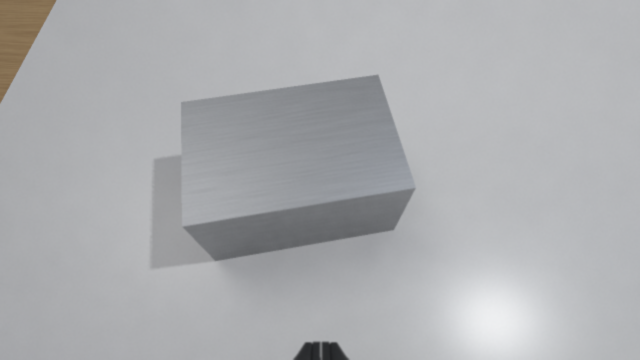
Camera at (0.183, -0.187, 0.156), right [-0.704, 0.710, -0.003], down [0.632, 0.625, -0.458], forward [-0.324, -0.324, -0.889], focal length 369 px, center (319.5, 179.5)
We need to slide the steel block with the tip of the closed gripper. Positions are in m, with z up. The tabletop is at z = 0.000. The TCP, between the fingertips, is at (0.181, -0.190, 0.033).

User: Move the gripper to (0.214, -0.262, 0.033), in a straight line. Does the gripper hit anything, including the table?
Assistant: No.

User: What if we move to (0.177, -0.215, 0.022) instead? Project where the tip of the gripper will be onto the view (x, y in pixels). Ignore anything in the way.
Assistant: (276, 293)
